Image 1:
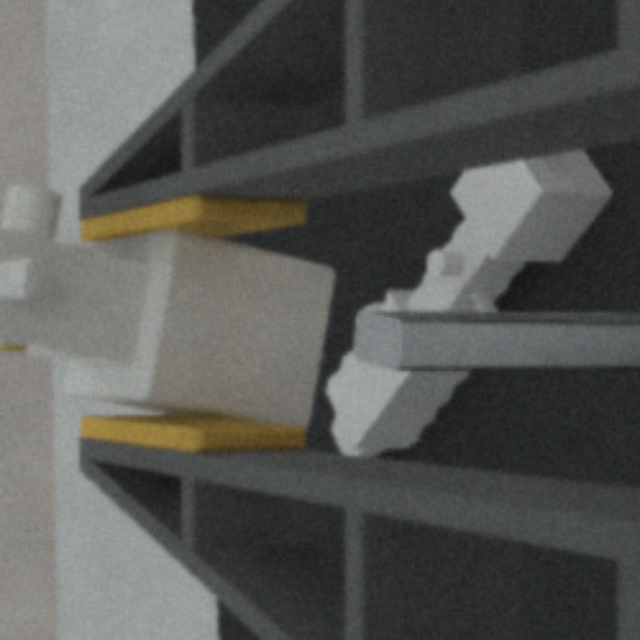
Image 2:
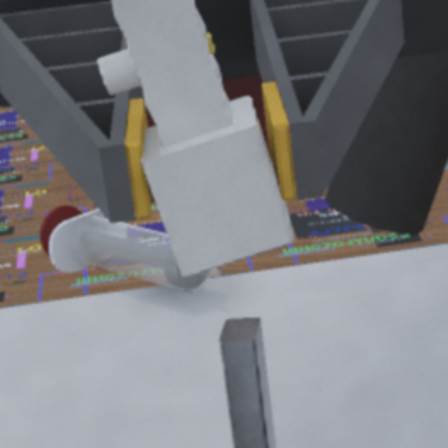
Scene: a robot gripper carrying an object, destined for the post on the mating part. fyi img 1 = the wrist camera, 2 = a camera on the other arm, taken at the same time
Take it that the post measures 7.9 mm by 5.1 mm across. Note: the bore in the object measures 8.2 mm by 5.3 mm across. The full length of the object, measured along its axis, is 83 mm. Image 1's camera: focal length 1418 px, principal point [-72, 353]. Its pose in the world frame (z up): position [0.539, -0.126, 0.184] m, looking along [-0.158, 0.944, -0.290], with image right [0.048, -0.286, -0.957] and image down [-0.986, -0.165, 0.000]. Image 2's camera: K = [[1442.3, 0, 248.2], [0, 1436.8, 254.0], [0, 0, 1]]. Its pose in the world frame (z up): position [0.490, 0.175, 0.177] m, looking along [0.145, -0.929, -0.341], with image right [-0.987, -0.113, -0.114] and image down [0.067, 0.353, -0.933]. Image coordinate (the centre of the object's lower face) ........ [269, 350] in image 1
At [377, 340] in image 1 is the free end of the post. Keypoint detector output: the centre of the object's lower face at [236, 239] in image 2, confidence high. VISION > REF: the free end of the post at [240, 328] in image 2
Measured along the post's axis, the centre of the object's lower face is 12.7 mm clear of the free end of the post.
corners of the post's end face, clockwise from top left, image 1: [357, 309], [404, 320], [398, 372], [352, 358]
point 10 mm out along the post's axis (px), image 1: [289, 339]
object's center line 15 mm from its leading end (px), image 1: [131, 318]
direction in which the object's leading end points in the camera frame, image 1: [0.93, 0.20, 0.31]
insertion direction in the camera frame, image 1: [0.96, 0.00, 0.29]
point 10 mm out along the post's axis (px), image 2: [231, 261]
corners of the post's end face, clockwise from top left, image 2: [225, 318], [261, 316], [255, 339], [218, 341]
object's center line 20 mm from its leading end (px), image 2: [189, 102]
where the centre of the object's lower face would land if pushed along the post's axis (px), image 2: [247, 325]
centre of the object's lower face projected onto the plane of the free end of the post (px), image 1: [383, 350]

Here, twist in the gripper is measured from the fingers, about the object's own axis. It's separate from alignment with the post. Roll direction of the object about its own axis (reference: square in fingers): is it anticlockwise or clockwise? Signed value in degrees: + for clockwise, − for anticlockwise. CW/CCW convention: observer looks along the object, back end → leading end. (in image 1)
0

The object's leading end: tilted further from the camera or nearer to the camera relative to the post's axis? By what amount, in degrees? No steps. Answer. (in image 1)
1° further

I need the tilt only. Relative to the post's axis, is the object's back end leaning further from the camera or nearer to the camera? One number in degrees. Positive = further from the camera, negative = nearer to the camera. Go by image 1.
-1

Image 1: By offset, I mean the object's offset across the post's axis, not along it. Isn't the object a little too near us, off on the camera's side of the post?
Yes

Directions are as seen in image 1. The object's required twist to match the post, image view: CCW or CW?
CW

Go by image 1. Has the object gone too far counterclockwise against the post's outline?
Yes

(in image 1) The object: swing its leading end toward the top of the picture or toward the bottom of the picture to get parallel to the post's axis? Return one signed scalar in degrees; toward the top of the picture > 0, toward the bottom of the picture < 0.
+11

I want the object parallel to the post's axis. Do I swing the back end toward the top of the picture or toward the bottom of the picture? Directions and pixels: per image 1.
down

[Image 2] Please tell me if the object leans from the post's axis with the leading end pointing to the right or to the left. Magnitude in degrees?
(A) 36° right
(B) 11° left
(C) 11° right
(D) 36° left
C

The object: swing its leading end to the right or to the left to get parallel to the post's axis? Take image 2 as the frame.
left

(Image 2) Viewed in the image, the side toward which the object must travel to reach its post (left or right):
Left
